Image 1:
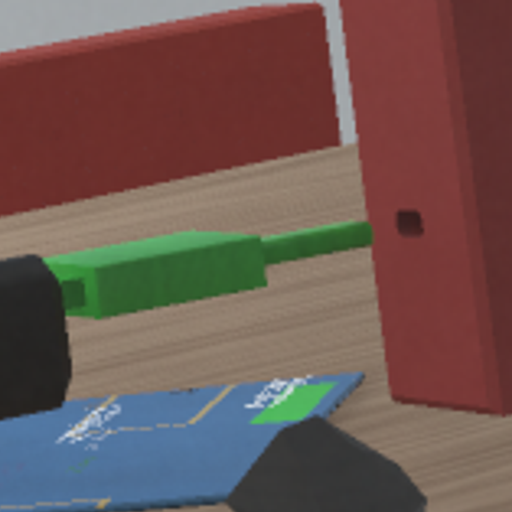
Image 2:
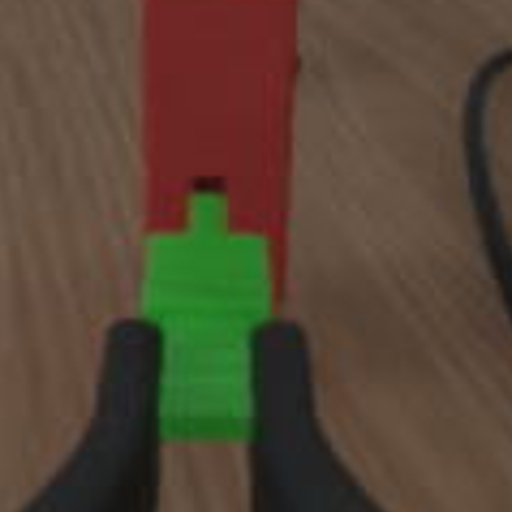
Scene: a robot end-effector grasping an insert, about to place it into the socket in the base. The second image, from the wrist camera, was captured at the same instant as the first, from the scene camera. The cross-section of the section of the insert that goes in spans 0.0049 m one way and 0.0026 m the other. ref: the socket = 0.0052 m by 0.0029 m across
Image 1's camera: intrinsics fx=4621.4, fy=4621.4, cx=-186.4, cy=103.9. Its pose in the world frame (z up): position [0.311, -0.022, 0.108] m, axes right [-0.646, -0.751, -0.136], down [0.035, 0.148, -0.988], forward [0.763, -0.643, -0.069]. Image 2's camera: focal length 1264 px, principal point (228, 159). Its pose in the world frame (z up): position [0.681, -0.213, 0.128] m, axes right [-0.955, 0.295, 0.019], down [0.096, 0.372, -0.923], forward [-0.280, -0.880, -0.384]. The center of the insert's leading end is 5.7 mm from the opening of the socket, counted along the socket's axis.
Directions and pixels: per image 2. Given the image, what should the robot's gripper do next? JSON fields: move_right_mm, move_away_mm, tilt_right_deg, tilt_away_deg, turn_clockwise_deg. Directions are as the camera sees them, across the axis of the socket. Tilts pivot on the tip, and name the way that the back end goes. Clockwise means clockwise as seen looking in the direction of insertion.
{"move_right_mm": 0.0, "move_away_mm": 0.0, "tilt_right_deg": 0, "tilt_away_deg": 0, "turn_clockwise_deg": 0}
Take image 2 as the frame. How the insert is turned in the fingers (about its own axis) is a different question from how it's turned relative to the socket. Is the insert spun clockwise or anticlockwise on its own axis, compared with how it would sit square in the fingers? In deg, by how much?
Hard to tell from this view: somewhere between 11° clockwise and 19° anticlockwise. A closer look or another angle would help.
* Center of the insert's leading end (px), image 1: (361, 233)
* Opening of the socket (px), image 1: (409, 224)
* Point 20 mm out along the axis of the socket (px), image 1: (240, 256)
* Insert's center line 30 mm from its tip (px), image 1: (103, 282)
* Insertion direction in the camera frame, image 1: [0.91, -0.15, 0.40]
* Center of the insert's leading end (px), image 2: (208, 202)
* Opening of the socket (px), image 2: (208, 185)
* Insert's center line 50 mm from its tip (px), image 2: (205, 405)
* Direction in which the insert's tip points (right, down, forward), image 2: [-0.01, -0.38, 0.92]
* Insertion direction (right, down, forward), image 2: [-0.01, -0.38, 0.92]
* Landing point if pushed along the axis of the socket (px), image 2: (208, 185)
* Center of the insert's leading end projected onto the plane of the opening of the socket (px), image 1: (409, 224)
